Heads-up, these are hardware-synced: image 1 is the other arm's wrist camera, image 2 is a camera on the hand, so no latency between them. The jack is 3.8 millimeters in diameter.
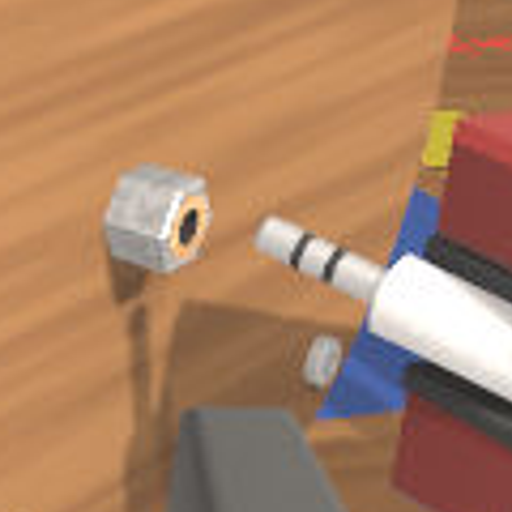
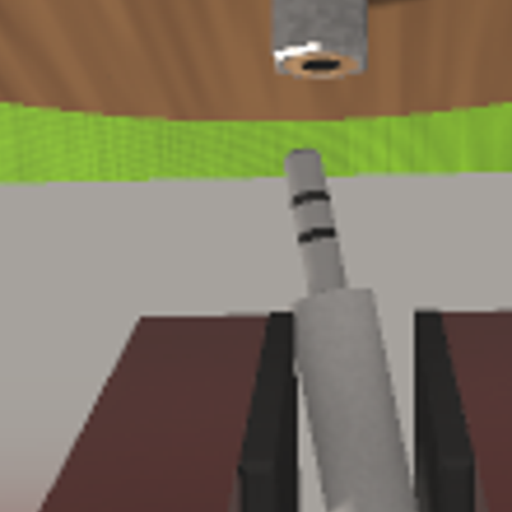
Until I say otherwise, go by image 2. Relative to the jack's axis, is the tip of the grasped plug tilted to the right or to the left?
left
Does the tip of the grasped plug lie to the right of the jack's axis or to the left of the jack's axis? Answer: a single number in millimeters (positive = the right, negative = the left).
-2.0
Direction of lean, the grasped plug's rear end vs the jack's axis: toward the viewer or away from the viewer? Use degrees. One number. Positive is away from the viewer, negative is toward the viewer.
-1.5
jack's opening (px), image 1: (188, 227)
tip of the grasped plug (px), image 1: (261, 230)
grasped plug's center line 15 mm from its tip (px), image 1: (400, 297)
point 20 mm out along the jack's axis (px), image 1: (375, 282)
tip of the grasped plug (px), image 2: (300, 152)
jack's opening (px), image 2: (321, 65)
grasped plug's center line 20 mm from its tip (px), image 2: (343, 365)
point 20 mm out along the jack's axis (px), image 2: (324, 279)
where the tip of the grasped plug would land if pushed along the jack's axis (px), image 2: (299, 67)
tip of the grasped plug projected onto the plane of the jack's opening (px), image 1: (188, 209)
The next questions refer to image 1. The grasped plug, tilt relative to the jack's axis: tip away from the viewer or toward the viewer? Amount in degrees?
4.9 deg toward
